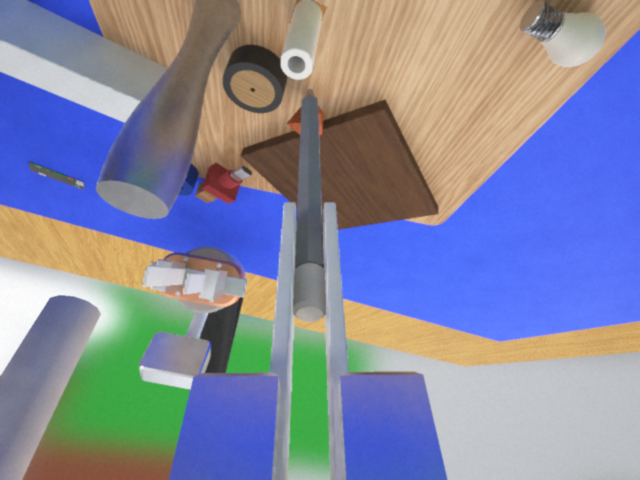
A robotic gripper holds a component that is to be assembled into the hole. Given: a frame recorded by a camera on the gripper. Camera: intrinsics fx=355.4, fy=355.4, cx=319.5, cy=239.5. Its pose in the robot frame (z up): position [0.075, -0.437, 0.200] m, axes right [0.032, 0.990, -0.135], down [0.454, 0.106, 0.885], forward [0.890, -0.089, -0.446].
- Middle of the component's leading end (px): [310, 87]
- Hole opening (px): [296, 64]
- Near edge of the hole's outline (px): [298, 56]
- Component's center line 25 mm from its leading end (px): [310, 110]
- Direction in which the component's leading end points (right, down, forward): [-0.02, -0.70, 0.71]
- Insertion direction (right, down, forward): [0.09, -0.84, 0.54]
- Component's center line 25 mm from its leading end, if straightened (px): [304, 121]
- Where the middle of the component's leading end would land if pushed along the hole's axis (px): [312, 75]
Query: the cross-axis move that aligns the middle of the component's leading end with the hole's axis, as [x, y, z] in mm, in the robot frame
[-5.4, -7.4, -0.2]
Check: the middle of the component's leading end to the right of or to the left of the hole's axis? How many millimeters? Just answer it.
9 mm right
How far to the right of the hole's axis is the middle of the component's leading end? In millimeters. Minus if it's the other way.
9
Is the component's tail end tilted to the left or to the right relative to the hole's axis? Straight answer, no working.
Right
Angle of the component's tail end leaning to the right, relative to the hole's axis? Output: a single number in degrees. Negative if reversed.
3
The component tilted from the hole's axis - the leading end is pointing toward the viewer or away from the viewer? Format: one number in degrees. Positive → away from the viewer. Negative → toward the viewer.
14
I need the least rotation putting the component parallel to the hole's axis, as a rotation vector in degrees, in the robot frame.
[7, 12, 0]
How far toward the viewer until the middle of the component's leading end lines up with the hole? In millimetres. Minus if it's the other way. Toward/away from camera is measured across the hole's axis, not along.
3
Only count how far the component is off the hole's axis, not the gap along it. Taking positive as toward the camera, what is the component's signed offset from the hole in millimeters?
-3 mm
